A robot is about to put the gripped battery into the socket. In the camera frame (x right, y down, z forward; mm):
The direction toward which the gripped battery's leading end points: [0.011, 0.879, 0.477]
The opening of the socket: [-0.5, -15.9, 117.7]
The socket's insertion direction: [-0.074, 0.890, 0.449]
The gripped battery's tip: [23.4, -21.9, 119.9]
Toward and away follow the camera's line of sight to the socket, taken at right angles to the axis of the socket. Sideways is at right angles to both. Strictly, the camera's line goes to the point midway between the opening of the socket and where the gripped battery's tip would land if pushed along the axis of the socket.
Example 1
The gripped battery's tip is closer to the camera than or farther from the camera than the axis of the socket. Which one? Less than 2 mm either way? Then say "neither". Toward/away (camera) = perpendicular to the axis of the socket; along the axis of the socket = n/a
Farther
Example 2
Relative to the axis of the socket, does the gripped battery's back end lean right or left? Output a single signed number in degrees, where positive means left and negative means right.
+5
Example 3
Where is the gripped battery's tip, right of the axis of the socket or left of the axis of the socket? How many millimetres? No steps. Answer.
22.8 mm right
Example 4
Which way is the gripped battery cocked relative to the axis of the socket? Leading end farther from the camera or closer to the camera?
Farther
